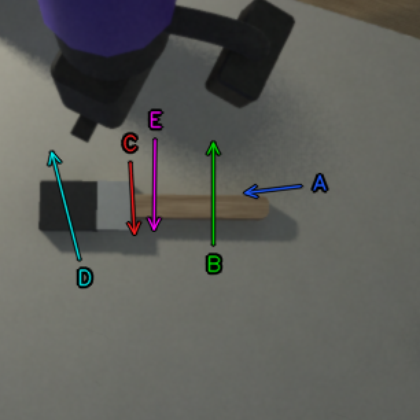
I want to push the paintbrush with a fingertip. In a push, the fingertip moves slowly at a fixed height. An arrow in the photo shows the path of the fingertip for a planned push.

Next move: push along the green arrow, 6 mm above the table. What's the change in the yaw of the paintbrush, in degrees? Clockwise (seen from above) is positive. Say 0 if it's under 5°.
-38
